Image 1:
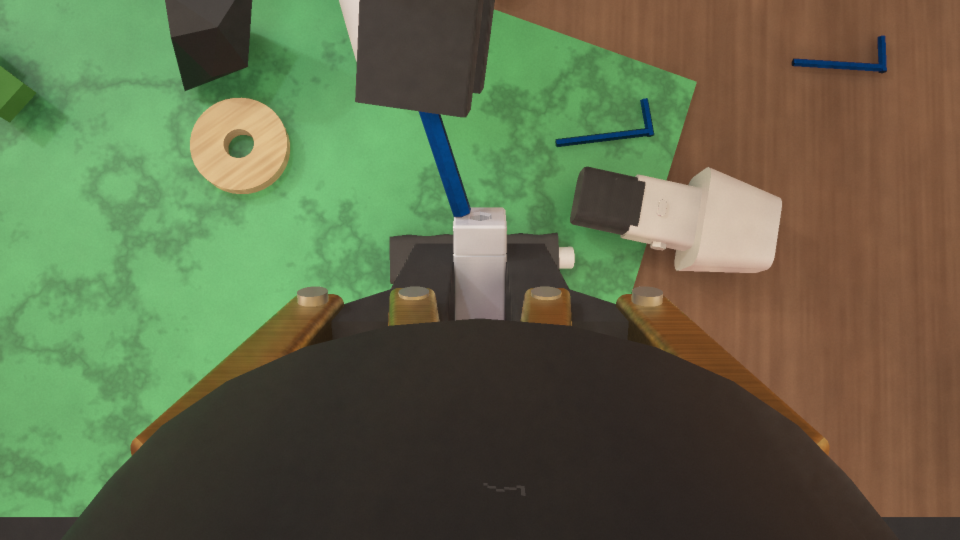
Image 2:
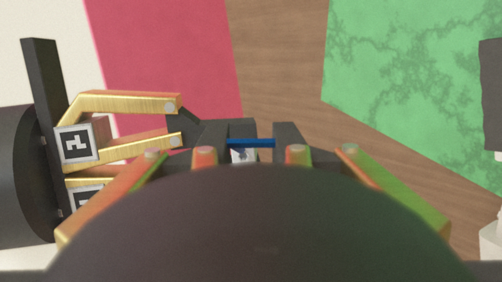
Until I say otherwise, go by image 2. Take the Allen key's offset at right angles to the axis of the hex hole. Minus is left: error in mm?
-1 mm
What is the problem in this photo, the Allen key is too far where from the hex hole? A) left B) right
A
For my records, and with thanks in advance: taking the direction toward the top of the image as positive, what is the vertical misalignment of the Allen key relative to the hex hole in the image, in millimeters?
+3 mm
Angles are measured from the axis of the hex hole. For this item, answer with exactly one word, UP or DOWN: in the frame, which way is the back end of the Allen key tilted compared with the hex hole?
UP
